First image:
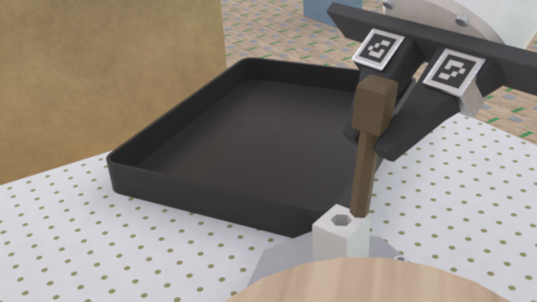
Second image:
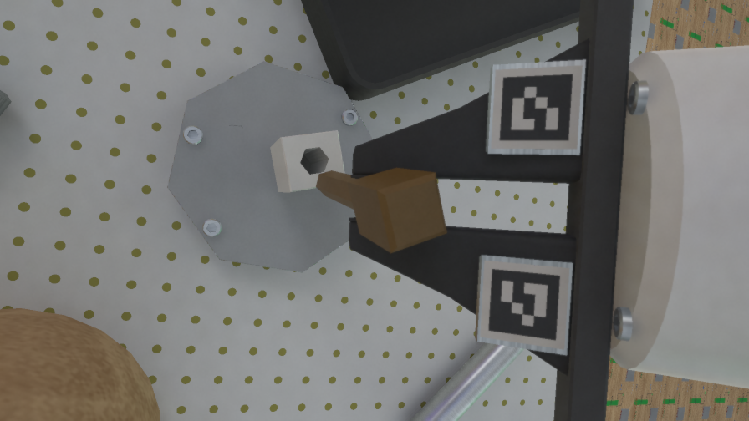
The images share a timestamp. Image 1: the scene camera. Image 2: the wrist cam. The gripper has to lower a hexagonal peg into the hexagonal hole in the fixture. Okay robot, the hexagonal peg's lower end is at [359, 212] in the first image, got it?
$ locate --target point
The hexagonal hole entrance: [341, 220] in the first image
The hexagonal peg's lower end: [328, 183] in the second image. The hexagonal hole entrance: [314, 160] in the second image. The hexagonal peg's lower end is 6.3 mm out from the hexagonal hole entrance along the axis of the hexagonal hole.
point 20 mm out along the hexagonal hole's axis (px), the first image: [341, 181]
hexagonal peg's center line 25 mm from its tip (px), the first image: [366, 164]
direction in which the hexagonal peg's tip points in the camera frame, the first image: [-0.02, 0.83, 0.55]
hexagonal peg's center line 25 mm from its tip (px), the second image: [352, 191]
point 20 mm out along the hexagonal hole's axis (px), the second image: [329, 155]
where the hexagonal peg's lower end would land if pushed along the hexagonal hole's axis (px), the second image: [323, 183]
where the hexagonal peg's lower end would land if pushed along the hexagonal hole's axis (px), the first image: [358, 224]
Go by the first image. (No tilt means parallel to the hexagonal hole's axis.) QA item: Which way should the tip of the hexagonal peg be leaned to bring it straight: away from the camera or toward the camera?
The tip should be leaned 3° toward the camera.
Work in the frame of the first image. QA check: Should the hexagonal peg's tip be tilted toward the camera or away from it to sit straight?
The tip should be tilted 3° toward the camera.
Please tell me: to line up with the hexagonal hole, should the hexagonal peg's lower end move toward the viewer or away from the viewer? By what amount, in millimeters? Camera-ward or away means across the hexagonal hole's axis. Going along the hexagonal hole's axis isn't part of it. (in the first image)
2.6 mm away
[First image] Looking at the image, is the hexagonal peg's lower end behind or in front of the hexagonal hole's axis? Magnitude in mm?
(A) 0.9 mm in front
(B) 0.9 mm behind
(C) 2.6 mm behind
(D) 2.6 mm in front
D
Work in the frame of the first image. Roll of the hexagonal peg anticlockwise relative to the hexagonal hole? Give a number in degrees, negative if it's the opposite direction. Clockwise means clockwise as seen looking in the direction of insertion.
6
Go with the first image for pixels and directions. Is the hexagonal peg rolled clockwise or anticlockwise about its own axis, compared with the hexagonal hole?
anticlockwise
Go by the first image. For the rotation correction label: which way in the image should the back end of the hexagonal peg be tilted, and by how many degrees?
Left, 5°
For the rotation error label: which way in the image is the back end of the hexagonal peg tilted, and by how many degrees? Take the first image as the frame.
Right, 5°
